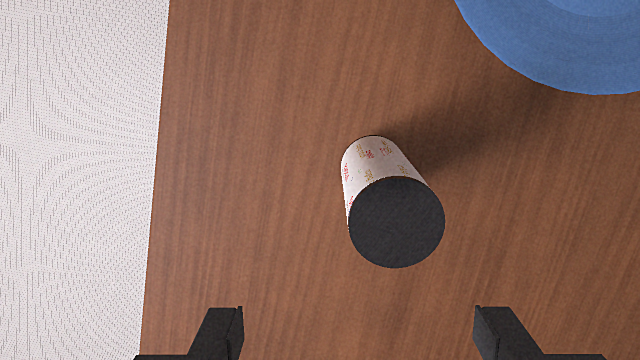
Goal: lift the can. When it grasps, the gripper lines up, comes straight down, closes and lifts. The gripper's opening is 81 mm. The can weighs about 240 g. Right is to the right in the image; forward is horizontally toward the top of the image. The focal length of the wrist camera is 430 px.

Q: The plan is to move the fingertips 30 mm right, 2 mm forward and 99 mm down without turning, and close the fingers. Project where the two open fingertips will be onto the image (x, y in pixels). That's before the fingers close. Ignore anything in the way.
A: (328, 218) and (470, 217)

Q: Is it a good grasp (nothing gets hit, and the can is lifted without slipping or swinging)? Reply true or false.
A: true
